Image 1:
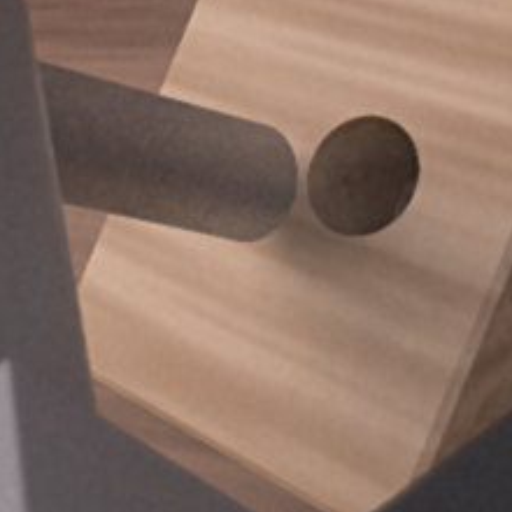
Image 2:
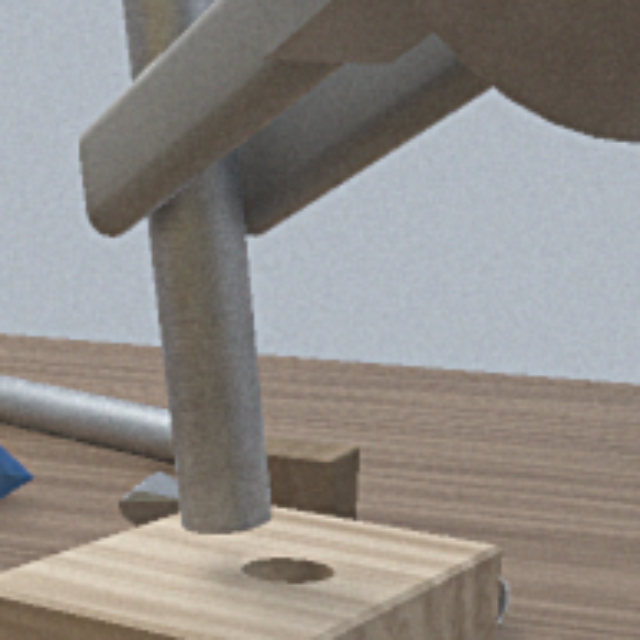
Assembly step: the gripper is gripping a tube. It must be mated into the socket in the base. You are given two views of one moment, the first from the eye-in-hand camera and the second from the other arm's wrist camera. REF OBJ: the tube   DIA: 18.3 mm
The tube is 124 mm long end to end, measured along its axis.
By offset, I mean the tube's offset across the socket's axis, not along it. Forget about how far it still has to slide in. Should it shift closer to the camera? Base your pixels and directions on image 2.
No
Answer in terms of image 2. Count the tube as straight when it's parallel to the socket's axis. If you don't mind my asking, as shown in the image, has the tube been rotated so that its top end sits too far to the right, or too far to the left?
Its top end sits 7.4° too far to the left.
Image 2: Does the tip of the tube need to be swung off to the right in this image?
No.
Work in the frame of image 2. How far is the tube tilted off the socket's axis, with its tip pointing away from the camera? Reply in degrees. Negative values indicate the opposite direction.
4.4
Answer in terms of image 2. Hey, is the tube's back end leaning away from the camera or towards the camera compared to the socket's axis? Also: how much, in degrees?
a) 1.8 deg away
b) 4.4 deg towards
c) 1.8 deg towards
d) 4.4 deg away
b
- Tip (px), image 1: [250, 182]
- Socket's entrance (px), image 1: [361, 175]
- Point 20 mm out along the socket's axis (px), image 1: [286, 136]
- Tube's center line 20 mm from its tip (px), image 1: [156, 159]
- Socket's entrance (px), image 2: [288, 570]
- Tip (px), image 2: [226, 519]
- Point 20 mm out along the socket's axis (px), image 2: [292, 474]
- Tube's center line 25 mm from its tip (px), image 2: [214, 399]
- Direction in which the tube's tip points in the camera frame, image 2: [0.10, 0.94, 0.33]
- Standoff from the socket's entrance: 10.4 mm
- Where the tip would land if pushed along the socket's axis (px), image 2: [225, 569]
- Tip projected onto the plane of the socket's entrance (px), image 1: [288, 200]
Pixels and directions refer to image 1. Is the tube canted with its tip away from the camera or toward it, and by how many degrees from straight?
Tip toward the camera, 3.5°
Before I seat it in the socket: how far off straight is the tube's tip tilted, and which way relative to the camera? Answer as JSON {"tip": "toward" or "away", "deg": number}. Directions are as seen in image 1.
{"tip": "toward", "deg": 3.5}
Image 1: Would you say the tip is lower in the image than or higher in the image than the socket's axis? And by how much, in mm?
8.4 mm lower
